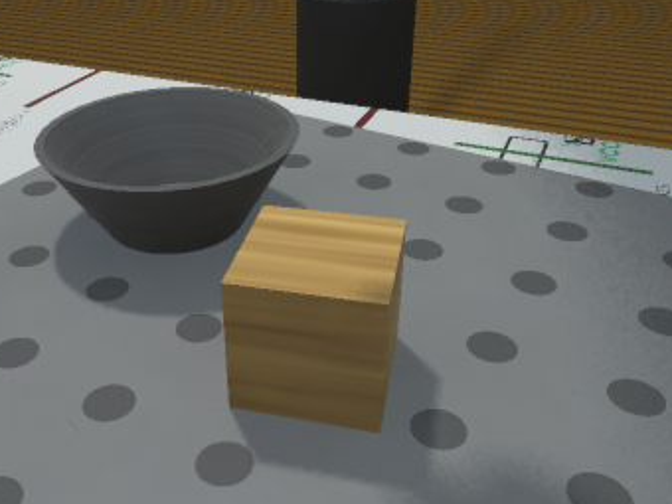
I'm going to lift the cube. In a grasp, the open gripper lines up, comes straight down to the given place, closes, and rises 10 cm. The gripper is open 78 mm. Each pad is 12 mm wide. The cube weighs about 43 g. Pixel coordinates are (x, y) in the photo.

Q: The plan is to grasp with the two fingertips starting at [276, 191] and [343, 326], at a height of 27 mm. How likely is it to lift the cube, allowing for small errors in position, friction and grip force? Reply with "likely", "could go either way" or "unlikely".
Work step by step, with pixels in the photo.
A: Way in: a finger hits the cube at [369, 283].
Answer: unlikely
